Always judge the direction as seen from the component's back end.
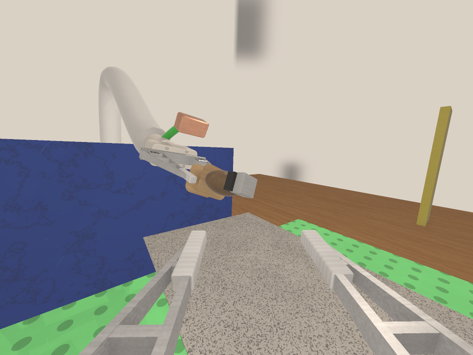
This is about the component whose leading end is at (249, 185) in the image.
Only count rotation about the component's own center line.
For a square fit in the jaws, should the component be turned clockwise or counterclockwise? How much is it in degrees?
clockwise, 15.6°
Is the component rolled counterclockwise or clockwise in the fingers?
counterclockwise
